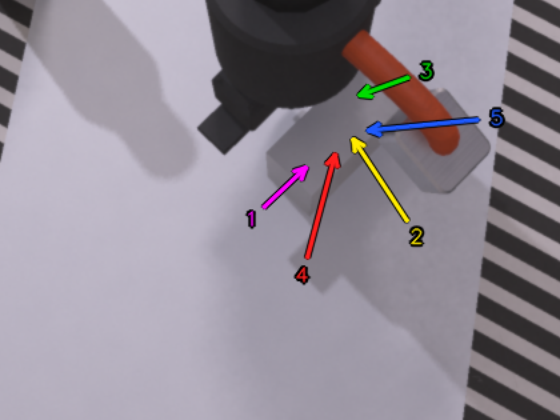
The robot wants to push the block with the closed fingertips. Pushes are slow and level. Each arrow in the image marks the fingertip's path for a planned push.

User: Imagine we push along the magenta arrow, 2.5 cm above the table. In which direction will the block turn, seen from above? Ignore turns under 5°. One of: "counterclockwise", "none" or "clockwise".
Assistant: none
